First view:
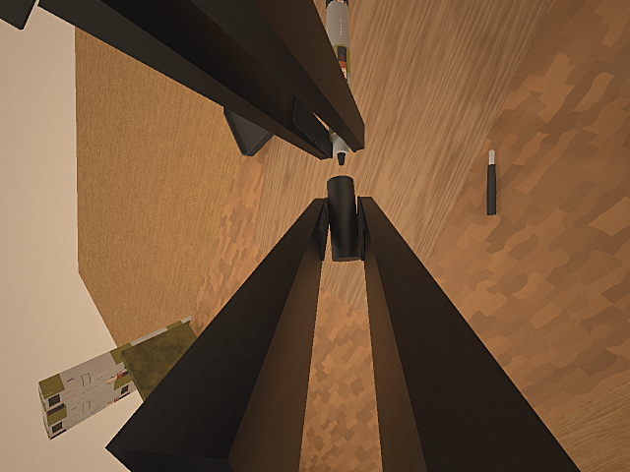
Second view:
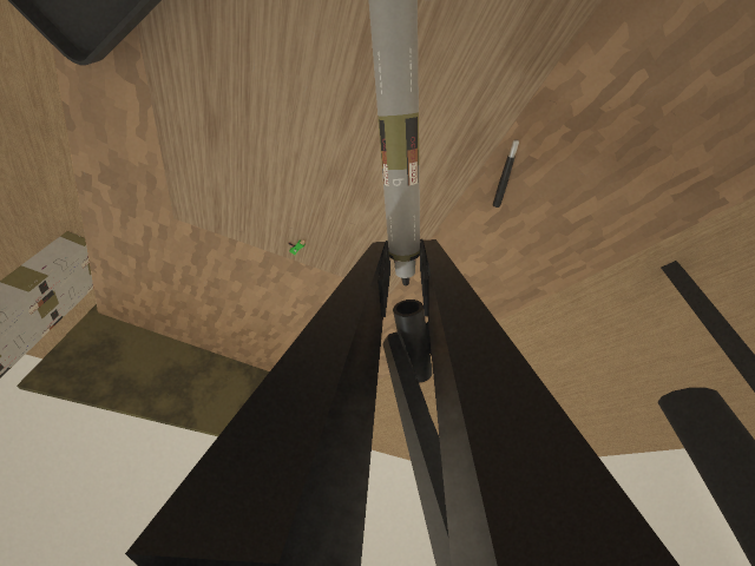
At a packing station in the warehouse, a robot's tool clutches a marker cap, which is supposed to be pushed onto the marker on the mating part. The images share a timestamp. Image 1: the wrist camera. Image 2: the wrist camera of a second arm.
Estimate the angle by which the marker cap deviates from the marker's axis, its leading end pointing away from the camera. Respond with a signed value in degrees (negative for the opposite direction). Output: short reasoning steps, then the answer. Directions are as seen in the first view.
If it were straight, the marker cap would be seen about 71° from end-on
It's seen about 63° from end-on
Its back end leans 71 - 63 = 8° towards the camera, so its leading end points away from the camera
Answer: 8

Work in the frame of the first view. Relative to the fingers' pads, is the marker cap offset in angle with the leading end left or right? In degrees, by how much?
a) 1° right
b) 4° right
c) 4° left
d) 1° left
c

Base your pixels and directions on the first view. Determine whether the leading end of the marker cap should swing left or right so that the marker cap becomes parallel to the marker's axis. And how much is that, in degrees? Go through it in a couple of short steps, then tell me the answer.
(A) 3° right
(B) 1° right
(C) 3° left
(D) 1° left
Leading end at (340, 181)
30 mm back along its center line: (344, 231)
If it were straight, that would be at (341, 233)
The difference has a component of 3.0 px right
At about 1.81 px/mm, that's 3.0 / 1.81 = 1.7 mm
Its back end leans asin(1.7 / 30) = 3° that way, so its leading end points left
Answer: A

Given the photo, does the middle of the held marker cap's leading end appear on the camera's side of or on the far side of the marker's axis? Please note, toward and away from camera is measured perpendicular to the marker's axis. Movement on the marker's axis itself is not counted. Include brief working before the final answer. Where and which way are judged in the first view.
The first view: leading end at (340, 181), marker at (341, 164)
The second view: leading end at (407, 307), marker at (405, 283)
Let g be the gap along the axis, d the offset away from the first view's camera, and s the offset to the right in the first view
s ≈ -1.1 mm
In the first view it looks 9.6 mm out along the axis: 0.92 g + 0.39 d = 9.6
In the second view it looks 12.0 mm out along the axis: 0.82 g - 0.52 d - 0.23 s = 12.0
Solving: g = 12.0 mm, d = -3.7 mm
Answer: Camera's side
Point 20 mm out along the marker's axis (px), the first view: (342, 197)
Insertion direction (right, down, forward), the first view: [-0.02, -0.99, 0.13]
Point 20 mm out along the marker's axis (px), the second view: (407, 314)
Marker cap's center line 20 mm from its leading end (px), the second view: (413, 338)
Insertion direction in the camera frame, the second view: [-0.08, -0.83, -0.55]
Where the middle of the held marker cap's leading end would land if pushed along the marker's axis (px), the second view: (407, 288)
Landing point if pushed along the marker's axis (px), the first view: (339, 162)
